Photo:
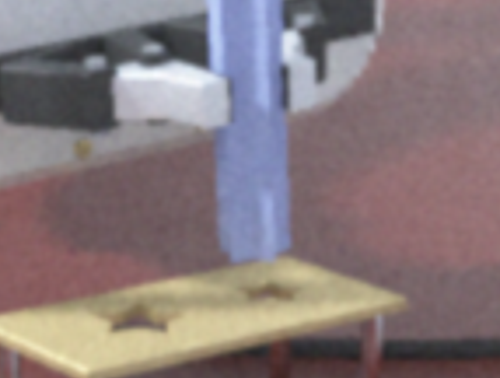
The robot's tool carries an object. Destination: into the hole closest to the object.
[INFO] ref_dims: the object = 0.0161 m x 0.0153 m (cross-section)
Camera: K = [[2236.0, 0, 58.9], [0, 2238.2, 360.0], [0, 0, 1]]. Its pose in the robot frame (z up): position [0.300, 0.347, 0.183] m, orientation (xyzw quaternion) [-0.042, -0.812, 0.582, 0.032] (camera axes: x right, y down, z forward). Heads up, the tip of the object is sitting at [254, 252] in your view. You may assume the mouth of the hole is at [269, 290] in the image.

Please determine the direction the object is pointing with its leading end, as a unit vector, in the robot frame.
[-0.08, -0.04, -1.00]
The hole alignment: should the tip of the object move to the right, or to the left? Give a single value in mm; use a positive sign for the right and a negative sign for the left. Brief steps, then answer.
Leading end at [254, 252], hole at [269, 290]
Gap along the axis ≈ 10.1 mm
Pushed straight in, it lands at [253, 294]
Its miss has a component of 16.6 px to the left
Scale that way ≈ 4.33 px/mm
Offset = 16.6 / 4.33 = 3.8 mm
=> 3.8
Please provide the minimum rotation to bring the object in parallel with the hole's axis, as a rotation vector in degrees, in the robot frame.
[3, -4, 0]
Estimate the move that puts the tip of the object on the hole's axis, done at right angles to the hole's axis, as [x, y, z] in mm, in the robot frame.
[-4.5, -2.7, 0.0]
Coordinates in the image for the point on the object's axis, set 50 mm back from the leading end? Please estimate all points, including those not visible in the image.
[245, 39]
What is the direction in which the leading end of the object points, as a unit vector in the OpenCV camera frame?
[0.07, 0.93, 0.37]
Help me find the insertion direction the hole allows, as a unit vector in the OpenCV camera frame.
[0.00, 0.95, 0.32]
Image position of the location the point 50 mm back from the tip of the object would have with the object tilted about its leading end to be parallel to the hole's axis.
[261, 36]
